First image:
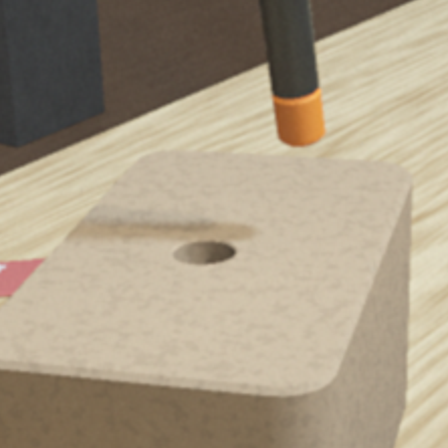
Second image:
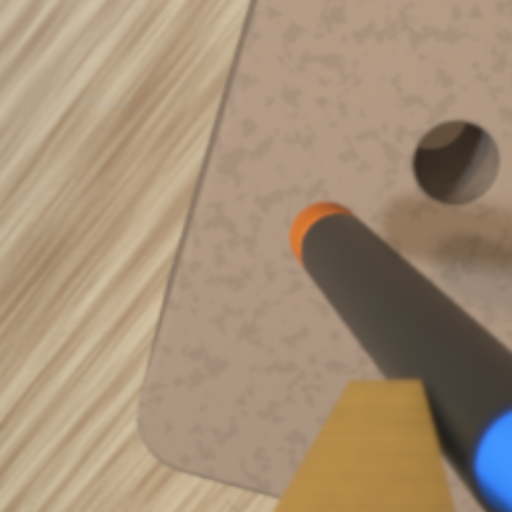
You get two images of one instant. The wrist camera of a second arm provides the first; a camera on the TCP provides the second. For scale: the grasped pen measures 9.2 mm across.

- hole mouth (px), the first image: [204, 251]
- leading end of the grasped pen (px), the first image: [302, 138]
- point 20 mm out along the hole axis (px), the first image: [200, 152]
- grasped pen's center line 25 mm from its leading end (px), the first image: [285, 13]
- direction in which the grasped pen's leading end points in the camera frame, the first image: [0.16, 0.83, 0.53]
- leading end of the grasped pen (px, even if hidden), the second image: [324, 235]
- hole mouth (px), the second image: [457, 164]
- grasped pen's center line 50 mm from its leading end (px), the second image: [408, 326]
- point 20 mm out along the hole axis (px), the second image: [476, 201]
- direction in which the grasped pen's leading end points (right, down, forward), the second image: [-0.12, -0.15, 0.98]
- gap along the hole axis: 20.3 mm
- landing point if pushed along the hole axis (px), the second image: [319, 194]
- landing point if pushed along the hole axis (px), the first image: [302, 238]
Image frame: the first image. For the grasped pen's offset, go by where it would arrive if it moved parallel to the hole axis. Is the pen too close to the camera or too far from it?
Too far
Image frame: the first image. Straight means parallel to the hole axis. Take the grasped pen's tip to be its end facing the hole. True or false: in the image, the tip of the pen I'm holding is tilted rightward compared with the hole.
True
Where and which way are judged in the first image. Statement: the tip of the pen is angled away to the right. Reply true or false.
true
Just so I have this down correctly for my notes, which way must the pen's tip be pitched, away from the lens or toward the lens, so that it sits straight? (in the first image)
Toward
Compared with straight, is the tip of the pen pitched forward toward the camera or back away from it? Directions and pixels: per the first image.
The tip is pitched back away from the camera.
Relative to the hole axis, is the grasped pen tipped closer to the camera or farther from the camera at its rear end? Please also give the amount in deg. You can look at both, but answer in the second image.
closer, 5 deg
